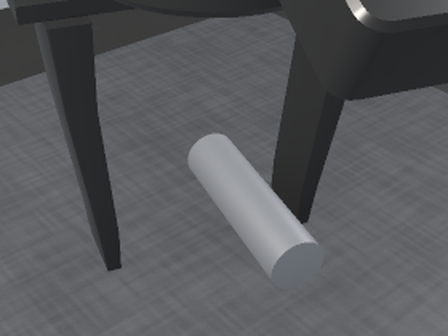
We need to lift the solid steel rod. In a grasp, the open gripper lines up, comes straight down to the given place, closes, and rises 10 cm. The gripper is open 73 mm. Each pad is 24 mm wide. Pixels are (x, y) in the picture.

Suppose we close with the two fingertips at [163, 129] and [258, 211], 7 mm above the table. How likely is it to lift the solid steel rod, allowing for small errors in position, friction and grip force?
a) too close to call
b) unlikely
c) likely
b
